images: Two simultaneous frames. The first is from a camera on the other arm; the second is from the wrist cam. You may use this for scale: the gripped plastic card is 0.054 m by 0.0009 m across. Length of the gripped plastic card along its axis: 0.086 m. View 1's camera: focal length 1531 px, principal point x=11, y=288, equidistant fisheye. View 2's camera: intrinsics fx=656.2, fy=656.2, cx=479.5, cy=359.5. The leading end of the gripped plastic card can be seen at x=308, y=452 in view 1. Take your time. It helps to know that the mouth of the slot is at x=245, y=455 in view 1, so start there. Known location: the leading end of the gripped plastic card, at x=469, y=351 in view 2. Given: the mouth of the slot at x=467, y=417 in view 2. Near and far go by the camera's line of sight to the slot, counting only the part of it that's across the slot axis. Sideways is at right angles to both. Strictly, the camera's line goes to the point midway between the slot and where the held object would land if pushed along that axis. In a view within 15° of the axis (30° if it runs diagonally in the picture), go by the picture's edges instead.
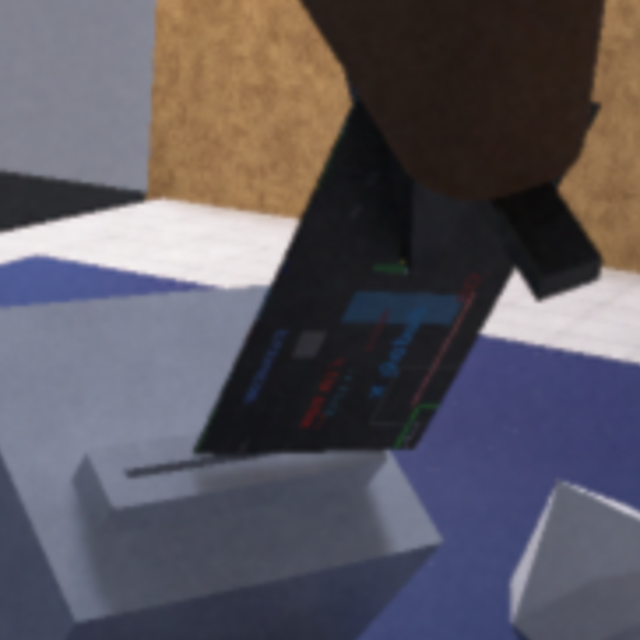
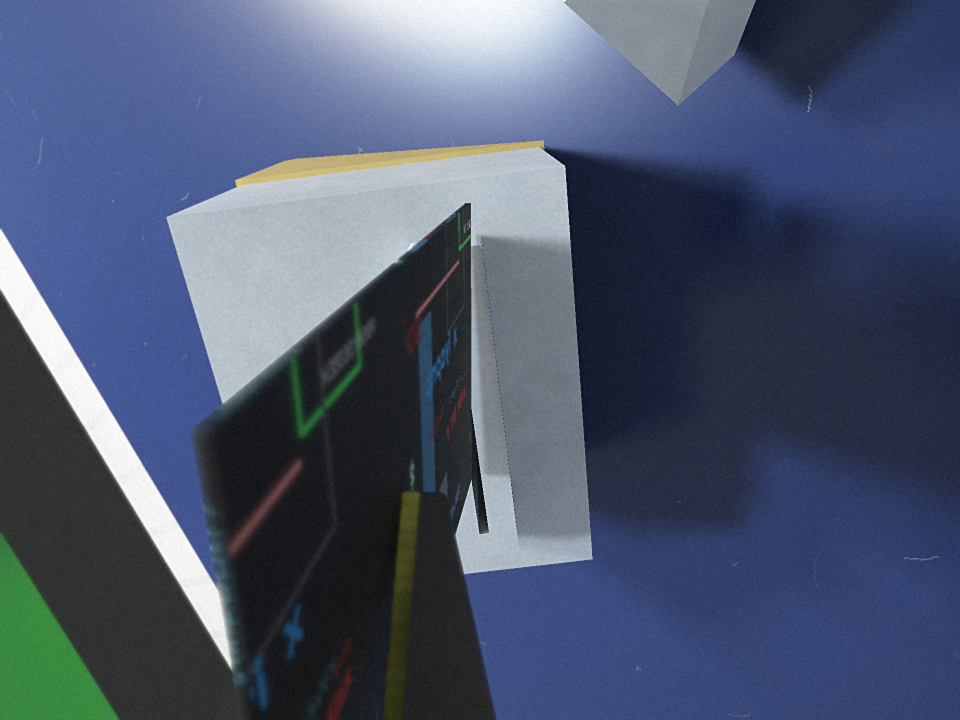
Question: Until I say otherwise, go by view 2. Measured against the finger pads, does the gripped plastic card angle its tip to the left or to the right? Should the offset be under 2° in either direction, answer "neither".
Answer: Right
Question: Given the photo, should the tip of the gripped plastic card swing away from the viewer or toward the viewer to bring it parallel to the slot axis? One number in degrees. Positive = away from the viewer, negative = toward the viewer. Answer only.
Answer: -1
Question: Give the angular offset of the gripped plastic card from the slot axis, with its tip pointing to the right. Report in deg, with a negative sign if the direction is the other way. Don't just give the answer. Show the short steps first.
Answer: Tip at x=469, y=351
50 mm back along its center line: x=401, y=499
If it were straight, that would be at x=473, y=510
The difference has a component of 71.4 px to the left
At about 8.7 px/mm, that's 71.4 / 8.7 = 8.2 mm
Its tail end leans asin(8.2 / 50) = 9° that way, so its tip points to the right
Final answer: 9
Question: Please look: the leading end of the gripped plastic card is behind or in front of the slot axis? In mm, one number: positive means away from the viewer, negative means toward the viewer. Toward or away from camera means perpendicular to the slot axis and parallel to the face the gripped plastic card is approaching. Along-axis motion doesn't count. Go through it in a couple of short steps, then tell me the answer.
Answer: View 2: tip at x=469, y=351, slot at x=467, y=417
View 1: tip at x=308, y=452, slot at x=245, y=455
Let g be the gap along the axis, d the offset away from view 2's camera, and s the offset to the right in view 2
s ≈ 0.6 mm
In view 2 it looks -12.3 mm out along the axis: 0.46 g + 0.89 d = -12.3
In view 1 it looks 7.5 mm out along the axis: 0.72 g - 0.51 d - 0.47 s = 7.5
Solving: g = 0.7 mm, d = -14.2 mm
Final answer: -14.2
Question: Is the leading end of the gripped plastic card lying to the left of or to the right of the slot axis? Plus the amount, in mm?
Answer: Right, 0.6 mm
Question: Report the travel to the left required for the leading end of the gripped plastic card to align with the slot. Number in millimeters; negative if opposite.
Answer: 0.6
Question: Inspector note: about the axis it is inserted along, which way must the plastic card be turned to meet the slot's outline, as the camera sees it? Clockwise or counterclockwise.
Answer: counterclockwise
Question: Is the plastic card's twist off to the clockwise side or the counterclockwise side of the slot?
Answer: clockwise
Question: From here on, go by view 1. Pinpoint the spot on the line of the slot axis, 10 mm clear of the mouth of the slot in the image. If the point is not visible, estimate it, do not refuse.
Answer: x=266, y=424
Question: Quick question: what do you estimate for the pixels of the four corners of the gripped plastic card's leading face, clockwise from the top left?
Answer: x=197, y=453, x=407, y=447, x=409, y=450, x=199, y=456
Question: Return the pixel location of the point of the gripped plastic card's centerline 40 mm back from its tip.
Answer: x=389, y=296
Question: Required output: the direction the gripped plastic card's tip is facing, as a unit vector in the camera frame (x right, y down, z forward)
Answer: [-0.27, 0.78, 0.56]
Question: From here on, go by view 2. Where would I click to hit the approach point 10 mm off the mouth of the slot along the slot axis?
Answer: x=467, y=443
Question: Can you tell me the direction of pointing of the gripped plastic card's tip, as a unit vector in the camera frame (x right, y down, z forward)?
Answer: [0.14, -0.35, 0.92]
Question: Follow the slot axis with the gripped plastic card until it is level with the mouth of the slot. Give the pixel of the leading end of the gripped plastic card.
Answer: x=469, y=349
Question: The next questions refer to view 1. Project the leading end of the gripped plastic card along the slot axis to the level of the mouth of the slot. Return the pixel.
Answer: x=306, y=454
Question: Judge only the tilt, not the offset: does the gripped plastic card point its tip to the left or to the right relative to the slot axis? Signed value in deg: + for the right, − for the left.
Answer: 6
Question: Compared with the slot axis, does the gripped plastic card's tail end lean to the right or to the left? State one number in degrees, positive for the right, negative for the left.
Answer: -6
